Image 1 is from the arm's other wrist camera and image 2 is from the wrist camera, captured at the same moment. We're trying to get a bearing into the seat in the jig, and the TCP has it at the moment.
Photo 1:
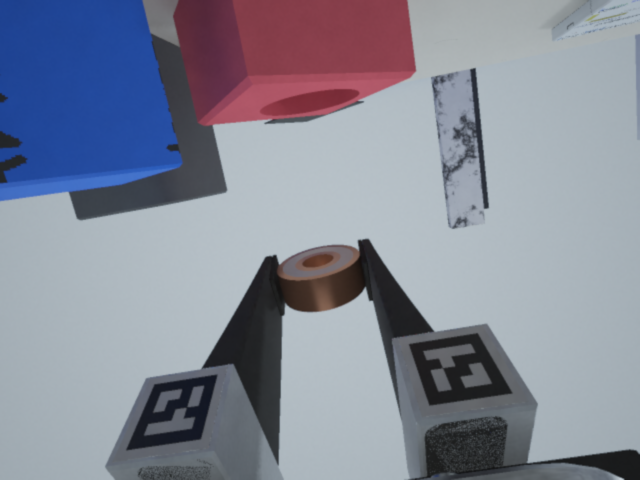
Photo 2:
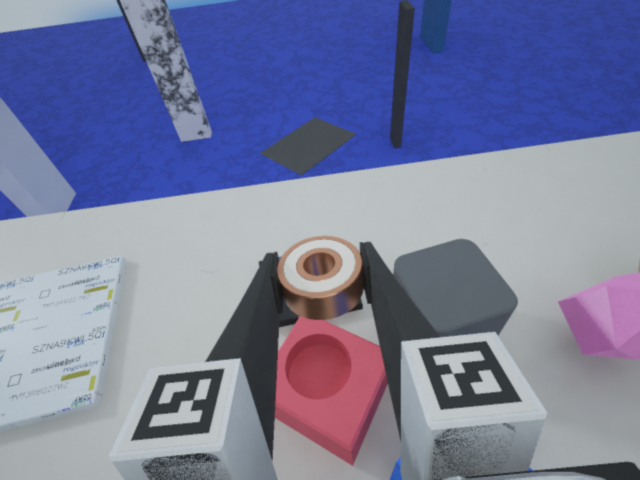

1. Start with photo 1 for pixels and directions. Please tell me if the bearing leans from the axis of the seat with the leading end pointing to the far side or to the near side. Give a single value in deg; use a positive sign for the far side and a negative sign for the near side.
-7
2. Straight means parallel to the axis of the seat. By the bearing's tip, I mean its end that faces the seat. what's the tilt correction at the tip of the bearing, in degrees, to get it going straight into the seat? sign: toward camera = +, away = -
-7°
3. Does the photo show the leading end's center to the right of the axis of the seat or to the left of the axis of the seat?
left
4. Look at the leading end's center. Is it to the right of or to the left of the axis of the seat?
left
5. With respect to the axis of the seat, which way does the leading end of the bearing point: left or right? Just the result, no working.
left
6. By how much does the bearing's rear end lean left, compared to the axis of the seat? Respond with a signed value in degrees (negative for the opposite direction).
-2
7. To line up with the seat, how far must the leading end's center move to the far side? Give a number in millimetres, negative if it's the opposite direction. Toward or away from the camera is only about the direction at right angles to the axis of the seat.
-8.2
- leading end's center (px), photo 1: (317, 260)
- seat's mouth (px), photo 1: (309, 103)
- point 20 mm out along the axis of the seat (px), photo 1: (321, 172)
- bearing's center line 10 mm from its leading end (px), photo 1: (324, 286)
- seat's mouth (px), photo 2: (318, 364)
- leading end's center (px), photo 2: (323, 286)
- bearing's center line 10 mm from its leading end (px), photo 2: (319, 266)
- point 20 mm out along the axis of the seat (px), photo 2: (313, 344)
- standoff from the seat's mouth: 48.9 mm
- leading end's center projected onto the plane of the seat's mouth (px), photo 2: (331, 346)
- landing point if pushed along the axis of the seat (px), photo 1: (289, 112)
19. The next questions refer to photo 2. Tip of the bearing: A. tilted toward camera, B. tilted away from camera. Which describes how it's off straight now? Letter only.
A
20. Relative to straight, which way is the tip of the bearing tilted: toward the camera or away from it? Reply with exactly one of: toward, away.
toward
